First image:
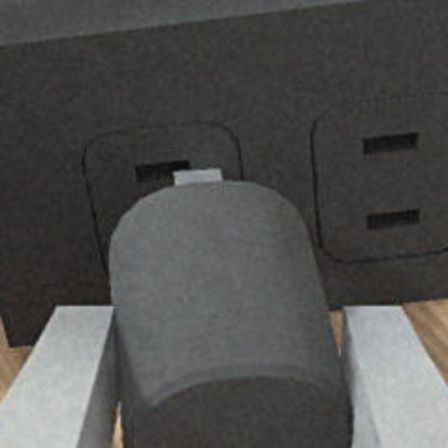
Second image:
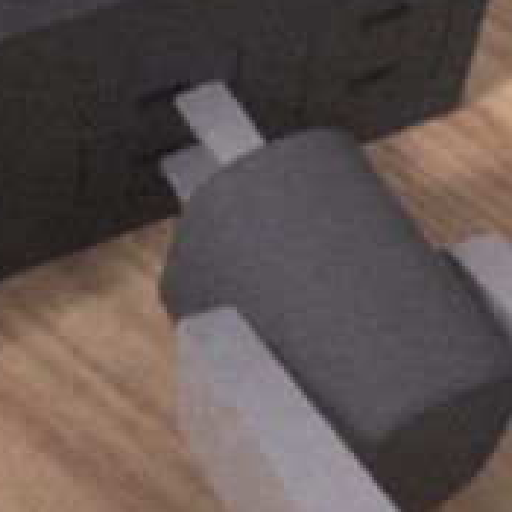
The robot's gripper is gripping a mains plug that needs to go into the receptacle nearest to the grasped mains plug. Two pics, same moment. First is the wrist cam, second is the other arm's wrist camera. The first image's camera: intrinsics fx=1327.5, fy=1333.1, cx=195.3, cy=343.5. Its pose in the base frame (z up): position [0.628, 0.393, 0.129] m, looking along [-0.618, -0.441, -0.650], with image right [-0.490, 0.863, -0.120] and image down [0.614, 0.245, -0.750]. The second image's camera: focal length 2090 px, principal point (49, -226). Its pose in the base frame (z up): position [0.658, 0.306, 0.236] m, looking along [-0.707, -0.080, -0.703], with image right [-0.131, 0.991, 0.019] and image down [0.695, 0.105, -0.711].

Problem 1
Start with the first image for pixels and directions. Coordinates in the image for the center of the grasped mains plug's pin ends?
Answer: (197, 211)

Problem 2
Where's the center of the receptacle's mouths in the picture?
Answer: (169, 208)

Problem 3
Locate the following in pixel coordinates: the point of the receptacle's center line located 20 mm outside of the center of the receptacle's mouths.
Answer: (171, 298)

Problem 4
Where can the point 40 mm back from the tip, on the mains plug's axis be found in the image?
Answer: (229, 409)

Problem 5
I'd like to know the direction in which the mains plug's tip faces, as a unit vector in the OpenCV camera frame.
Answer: [-0.09, -0.65, 0.75]

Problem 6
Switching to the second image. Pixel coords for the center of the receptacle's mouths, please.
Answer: (159, 126)

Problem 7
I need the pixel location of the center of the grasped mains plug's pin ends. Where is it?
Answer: (188, 122)

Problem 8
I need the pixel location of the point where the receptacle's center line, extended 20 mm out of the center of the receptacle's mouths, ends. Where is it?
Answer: (234, 254)

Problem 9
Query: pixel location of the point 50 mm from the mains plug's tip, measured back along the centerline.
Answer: (415, 458)

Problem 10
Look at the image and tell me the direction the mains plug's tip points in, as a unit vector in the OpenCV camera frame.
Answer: [-0.46, -0.64, 0.62]

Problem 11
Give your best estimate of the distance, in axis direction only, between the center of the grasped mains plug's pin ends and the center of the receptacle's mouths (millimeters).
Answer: 0.4 mm

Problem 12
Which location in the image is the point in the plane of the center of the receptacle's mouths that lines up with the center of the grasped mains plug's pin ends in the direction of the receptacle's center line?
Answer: (187, 119)

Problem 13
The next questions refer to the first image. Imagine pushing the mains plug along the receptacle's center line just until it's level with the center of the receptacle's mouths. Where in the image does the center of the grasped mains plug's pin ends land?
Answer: (197, 210)

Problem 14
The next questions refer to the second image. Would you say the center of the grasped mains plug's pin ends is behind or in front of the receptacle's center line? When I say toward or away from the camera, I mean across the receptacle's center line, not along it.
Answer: Behind

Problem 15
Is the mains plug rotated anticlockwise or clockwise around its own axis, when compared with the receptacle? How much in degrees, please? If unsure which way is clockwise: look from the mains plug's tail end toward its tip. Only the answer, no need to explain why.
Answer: Clockwise, 6°

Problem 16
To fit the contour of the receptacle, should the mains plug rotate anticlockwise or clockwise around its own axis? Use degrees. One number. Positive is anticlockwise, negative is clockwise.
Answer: 6

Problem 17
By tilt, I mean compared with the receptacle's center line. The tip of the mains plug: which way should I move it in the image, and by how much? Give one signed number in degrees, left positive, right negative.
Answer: -3°

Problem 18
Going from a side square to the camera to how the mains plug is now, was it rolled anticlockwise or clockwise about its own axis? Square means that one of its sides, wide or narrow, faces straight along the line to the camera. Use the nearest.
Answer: Clockwise

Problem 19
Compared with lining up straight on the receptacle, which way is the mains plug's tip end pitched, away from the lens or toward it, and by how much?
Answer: Toward the lens, 2°

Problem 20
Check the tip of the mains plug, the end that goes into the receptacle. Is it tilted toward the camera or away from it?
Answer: Toward the camera

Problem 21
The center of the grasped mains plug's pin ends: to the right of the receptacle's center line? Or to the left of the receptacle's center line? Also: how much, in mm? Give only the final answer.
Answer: Right, 3.4 mm

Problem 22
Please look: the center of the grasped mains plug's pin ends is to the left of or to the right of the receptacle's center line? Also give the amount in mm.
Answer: Right, 3.4 mm

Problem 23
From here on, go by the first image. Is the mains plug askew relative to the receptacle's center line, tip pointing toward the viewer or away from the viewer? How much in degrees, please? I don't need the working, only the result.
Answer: 0°
